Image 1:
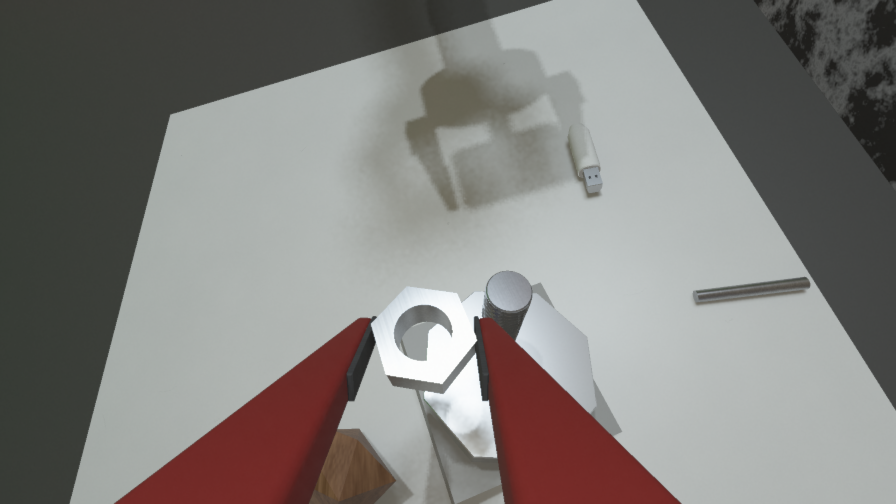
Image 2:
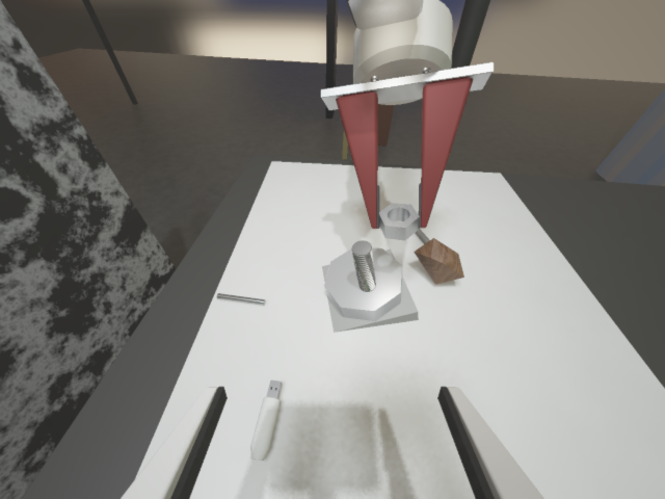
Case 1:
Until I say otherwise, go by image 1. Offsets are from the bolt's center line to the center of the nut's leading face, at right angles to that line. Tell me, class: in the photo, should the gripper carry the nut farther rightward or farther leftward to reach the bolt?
It should carry it farther rightward.
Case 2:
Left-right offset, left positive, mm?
24.2 mm
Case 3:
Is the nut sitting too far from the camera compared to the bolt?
No
